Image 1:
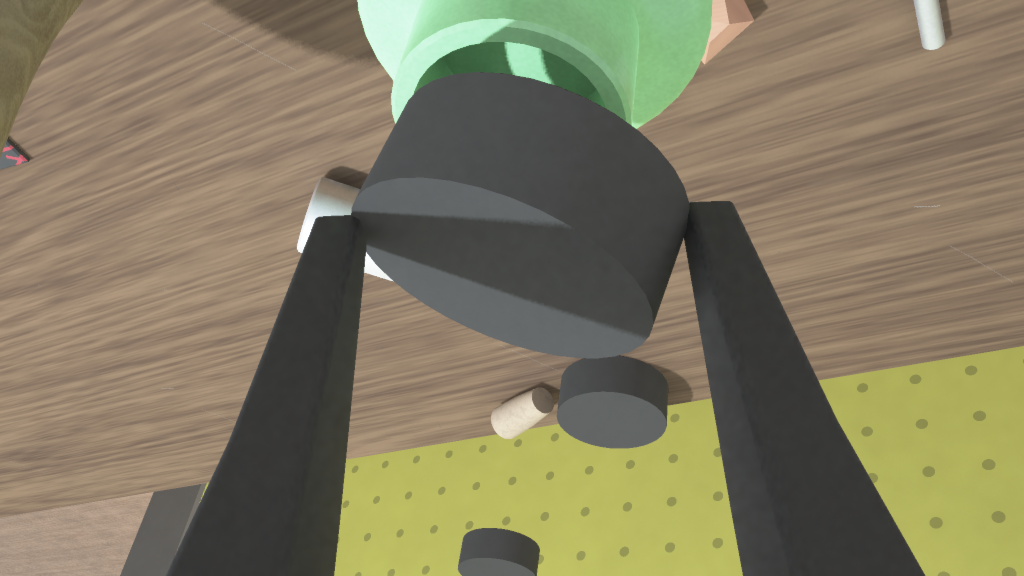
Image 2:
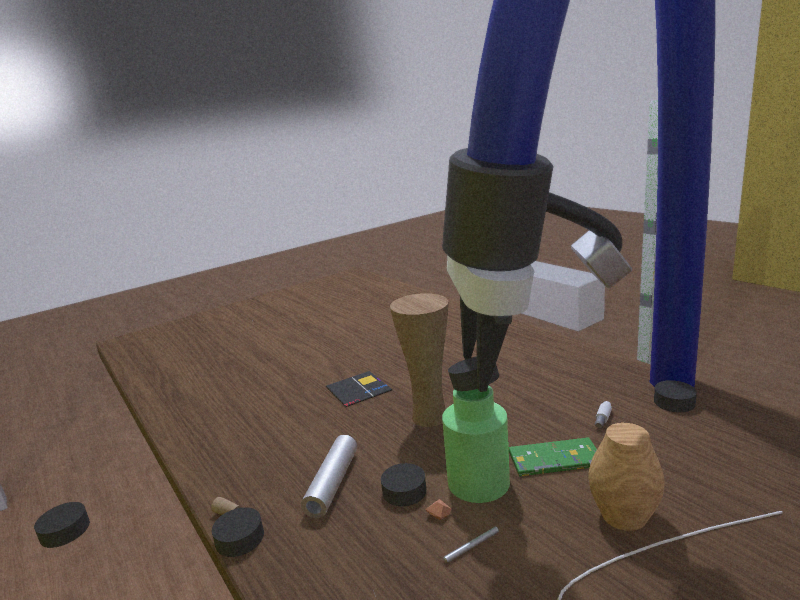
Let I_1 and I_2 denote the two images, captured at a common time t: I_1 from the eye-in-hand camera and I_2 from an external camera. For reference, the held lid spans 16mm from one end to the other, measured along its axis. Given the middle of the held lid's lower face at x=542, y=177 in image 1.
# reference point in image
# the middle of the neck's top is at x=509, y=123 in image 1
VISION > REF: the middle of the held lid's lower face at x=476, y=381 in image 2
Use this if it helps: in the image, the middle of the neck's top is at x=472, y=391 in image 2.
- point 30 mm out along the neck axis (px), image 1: x=475, y=290
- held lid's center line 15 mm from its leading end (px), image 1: x=500, y=273
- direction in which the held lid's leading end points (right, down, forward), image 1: [0.36, -0.84, 0.41]
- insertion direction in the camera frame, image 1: [0.14, -0.78, 0.61]
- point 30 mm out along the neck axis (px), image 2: x=470, y=359
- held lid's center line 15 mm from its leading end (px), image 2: x=471, y=364
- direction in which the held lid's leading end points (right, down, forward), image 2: [0.31, 0.94, 0.12]
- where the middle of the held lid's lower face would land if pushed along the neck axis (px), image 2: x=477, y=394
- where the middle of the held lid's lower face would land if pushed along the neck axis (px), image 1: x=552, y=115
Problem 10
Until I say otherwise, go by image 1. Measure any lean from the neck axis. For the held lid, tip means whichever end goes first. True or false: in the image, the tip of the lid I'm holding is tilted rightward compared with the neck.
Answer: True
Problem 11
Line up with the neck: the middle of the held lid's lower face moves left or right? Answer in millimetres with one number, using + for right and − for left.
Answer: -5.7
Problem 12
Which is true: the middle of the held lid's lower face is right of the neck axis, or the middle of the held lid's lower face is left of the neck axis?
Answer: right
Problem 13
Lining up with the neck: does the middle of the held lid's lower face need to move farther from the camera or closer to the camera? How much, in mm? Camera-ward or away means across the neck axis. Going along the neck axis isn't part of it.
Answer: farther, 2.9 mm
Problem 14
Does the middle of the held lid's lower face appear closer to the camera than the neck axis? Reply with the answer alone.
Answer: yes
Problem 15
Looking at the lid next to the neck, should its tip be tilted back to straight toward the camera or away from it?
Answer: Its tip should be tilted back away from the camera.
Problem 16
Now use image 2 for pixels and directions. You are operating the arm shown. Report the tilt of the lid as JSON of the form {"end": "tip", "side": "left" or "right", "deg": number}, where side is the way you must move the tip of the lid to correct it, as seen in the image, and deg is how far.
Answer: {"end": "tip", "side": "left", "deg": 13}
